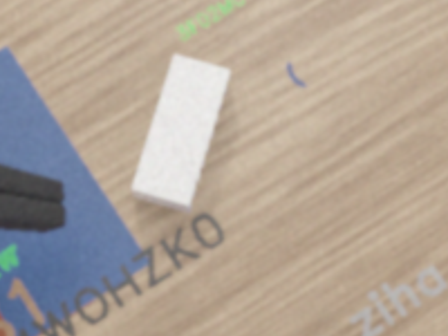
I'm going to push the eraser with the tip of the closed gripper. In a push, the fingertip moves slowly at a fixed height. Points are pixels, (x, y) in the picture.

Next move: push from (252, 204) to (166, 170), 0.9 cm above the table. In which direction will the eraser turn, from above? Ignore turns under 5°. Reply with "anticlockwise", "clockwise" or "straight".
clockwise

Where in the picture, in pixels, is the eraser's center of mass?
(181, 133)
